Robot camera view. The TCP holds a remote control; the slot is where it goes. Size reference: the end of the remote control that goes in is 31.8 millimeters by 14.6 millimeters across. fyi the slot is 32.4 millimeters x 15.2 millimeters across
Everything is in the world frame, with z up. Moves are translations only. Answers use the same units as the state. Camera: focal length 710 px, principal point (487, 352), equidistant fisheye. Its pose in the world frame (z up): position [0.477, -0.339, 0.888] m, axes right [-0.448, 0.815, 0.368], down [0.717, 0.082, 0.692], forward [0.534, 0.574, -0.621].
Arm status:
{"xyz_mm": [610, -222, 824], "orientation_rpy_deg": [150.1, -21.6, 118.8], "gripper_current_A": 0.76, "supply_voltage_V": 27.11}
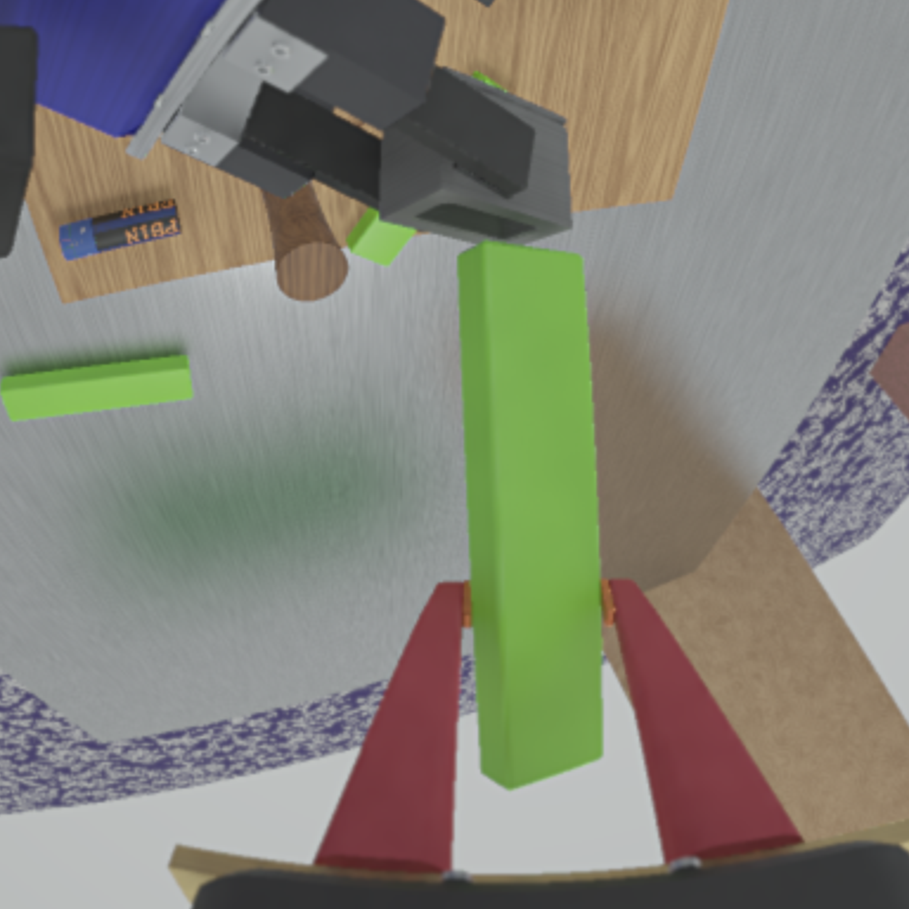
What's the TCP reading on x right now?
610 mm
